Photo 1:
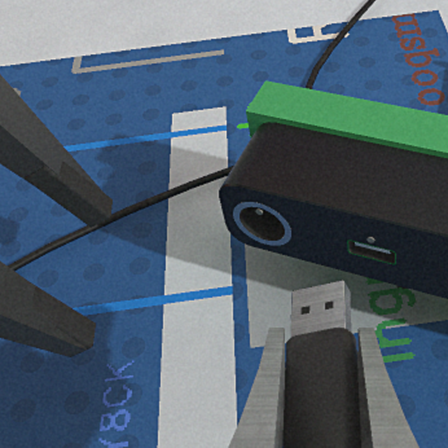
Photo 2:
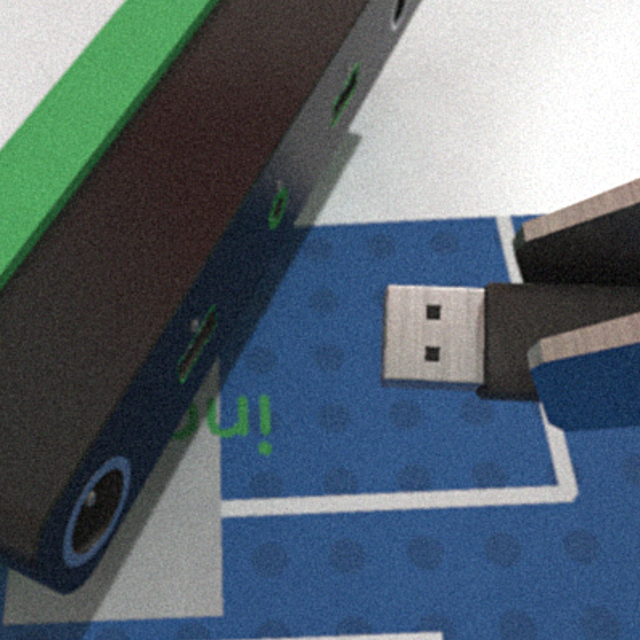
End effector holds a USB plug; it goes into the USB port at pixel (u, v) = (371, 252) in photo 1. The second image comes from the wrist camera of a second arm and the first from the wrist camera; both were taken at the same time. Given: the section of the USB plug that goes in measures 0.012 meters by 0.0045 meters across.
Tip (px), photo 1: x=320, y=290
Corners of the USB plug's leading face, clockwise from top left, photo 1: x=291, y=290, x=343, y=279, x=350, y=291, x=298, y=301
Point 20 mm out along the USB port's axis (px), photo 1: x=346, y=315
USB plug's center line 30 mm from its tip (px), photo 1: x=321, y=425
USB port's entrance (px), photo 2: x=197, y=344
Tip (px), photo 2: x=383, y=336
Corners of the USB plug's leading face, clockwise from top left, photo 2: x=387, y=284, x=383, y=378, x=379, y=387, x=382, y=297
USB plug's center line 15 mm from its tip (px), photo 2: x=505, y=342
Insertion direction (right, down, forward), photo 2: [-0.90, -0.37, 0.22]
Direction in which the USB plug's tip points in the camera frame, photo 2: [-1.00, -0.05, 0.07]
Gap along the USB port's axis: 29.6 mm
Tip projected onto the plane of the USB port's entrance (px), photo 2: x=175, y=260
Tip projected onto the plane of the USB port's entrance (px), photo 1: x=363, y=192

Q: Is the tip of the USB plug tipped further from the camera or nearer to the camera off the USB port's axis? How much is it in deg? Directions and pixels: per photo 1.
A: Further, 6°

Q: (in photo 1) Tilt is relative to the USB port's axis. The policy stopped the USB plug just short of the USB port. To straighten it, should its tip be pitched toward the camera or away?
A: Its tip should be pitched toward the camera.

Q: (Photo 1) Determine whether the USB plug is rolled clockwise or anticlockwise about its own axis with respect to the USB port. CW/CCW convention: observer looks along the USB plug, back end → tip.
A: Anticlockwise

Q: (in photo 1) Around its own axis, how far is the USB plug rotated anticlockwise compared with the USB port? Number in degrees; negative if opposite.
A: 15

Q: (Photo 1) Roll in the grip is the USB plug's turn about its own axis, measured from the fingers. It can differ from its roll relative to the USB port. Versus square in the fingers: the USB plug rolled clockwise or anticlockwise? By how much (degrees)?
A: Anticlockwise, 20°

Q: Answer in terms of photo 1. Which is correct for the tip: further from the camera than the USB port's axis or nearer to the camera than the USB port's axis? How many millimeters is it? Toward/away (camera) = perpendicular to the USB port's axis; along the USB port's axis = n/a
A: Nearer, 21.4 mm

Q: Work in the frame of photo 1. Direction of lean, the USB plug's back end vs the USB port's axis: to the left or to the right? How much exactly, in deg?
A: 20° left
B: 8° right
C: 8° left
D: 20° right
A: D

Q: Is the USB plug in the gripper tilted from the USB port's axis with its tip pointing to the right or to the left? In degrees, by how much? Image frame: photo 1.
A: Left, 20°
